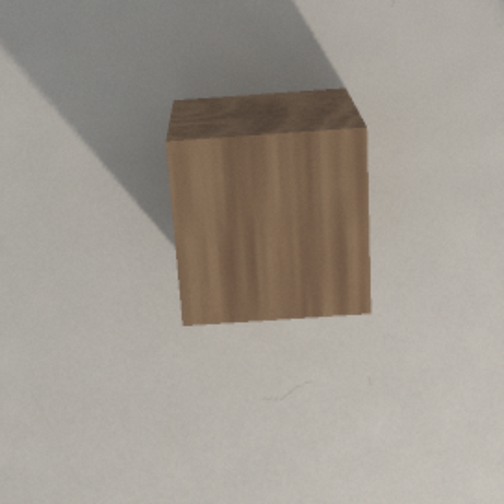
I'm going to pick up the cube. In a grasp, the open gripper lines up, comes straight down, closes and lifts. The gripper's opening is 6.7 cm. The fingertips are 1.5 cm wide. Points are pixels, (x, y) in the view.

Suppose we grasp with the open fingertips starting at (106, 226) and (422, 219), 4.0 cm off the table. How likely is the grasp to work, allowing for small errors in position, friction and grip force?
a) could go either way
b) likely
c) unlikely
a
